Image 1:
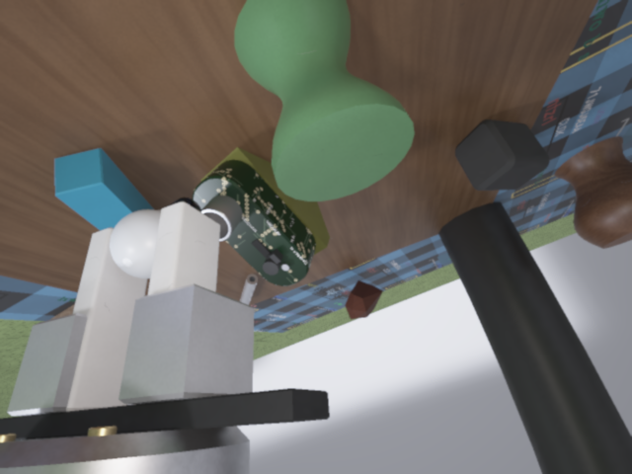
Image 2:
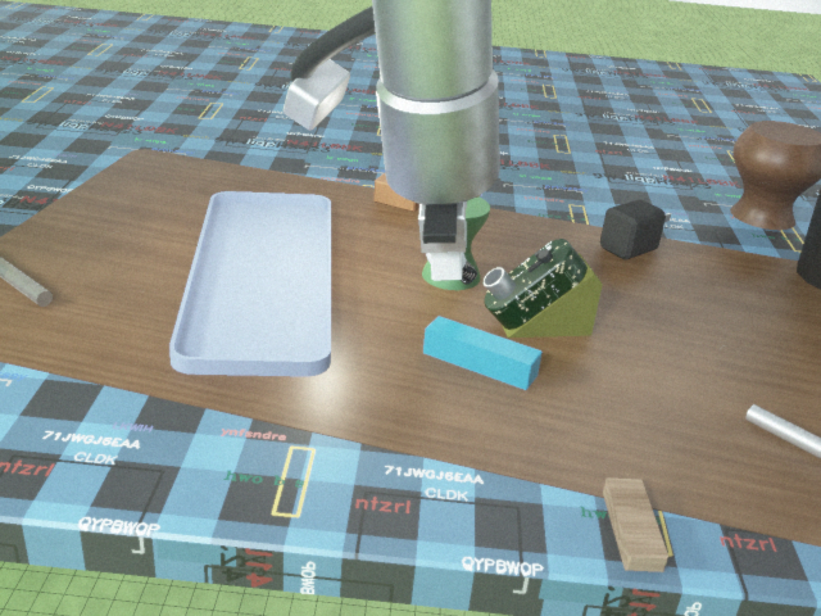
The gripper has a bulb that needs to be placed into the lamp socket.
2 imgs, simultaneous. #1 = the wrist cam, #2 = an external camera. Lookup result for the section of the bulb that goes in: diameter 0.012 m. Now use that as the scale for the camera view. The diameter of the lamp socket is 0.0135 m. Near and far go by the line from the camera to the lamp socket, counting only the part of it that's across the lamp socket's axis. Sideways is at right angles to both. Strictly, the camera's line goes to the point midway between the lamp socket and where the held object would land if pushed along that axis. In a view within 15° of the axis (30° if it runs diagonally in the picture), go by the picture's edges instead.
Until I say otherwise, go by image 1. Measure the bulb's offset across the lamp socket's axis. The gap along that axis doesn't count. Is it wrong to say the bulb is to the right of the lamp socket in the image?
Yes

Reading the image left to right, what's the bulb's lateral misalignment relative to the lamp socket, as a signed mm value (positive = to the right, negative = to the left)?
-11.1 mm

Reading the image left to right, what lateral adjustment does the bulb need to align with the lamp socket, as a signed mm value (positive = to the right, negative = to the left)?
+11.1 mm

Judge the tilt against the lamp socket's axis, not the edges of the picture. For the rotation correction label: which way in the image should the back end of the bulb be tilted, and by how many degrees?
Right, 3°

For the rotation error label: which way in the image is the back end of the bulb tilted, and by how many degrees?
Left, 3°

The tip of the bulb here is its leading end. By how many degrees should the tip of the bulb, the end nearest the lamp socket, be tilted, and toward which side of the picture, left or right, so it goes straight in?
3° to the left

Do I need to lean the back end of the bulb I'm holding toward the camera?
No.

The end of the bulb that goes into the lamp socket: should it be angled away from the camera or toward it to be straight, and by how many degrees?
Toward the camera, 2°

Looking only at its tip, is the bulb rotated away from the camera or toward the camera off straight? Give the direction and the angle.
Away from the camera, 2°

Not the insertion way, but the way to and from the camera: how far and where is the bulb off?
4.5 mm too close to the camera

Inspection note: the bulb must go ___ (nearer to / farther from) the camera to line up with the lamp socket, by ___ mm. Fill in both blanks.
Farther from, 4.5 mm
